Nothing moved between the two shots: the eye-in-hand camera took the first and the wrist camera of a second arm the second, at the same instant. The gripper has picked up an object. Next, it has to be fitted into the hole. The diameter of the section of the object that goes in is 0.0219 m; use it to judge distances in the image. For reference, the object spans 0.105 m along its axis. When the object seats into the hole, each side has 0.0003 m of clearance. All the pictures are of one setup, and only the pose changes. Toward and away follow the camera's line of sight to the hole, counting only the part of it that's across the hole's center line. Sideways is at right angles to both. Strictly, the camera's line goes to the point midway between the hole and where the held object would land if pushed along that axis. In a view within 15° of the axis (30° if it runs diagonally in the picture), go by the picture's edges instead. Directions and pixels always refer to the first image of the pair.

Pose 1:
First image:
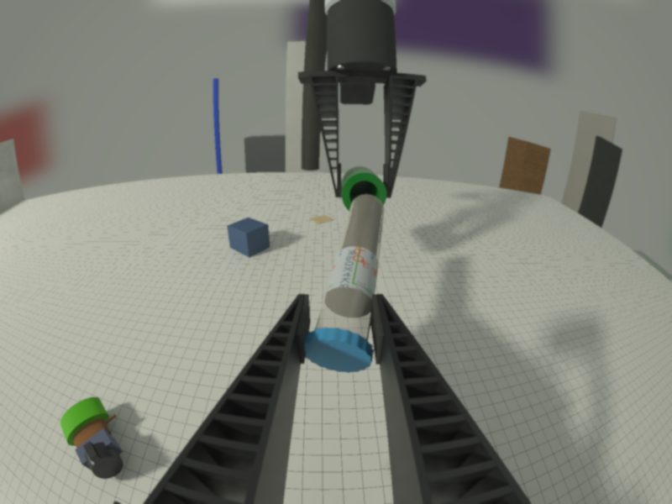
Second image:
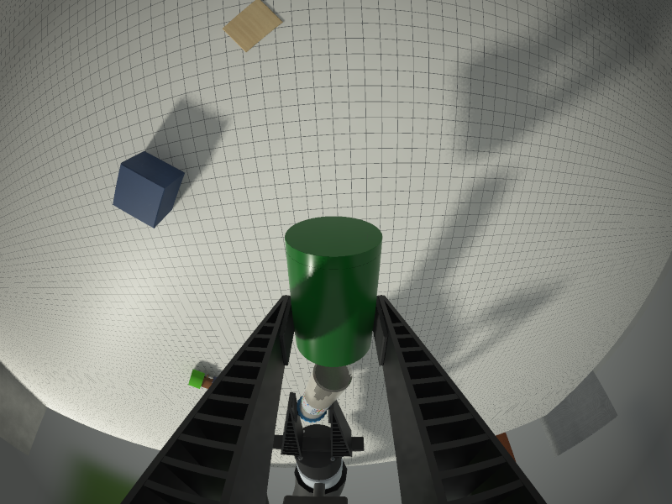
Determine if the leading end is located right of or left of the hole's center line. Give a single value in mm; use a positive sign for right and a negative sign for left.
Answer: 0
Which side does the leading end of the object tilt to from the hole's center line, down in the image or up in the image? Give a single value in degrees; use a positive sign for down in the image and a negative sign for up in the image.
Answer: -18
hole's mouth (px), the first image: (364, 195)
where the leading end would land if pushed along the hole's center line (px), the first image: (363, 198)

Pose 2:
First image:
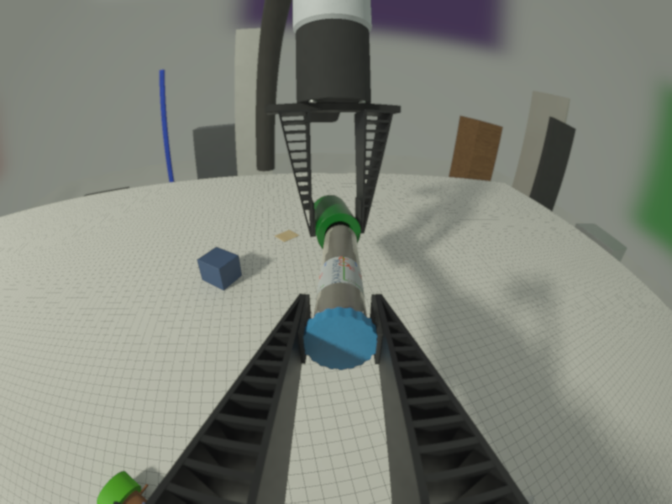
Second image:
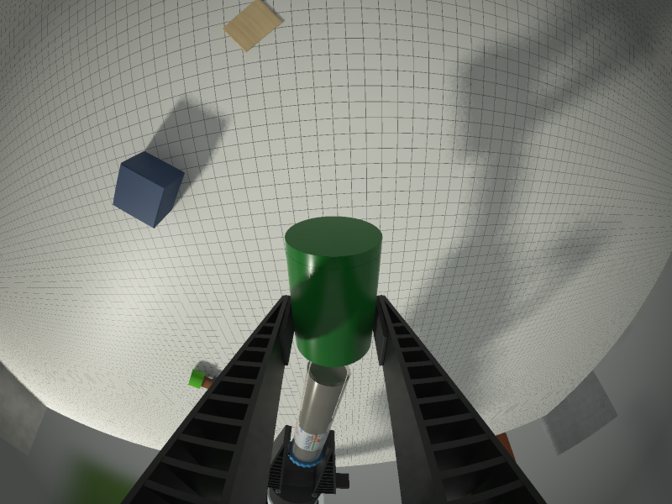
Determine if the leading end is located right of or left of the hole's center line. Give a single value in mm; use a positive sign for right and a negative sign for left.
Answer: -1
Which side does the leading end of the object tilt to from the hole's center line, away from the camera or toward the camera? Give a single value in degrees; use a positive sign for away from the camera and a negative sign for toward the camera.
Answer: 8
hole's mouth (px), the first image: (339, 234)
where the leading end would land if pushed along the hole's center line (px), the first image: (336, 230)

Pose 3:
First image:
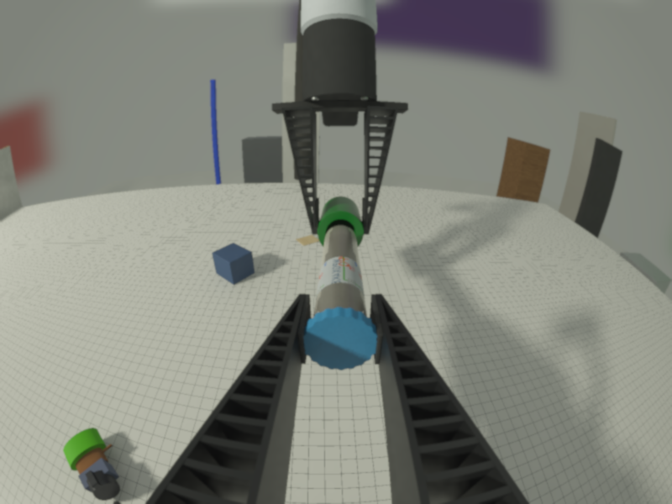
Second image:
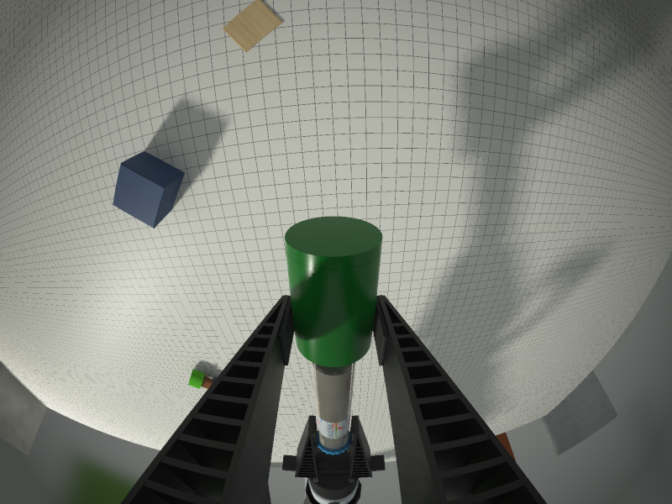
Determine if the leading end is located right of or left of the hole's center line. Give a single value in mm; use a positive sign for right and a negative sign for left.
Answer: 0
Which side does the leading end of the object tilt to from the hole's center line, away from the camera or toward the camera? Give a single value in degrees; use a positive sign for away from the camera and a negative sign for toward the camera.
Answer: 0
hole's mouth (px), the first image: (340, 233)
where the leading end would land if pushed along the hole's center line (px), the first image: (340, 233)
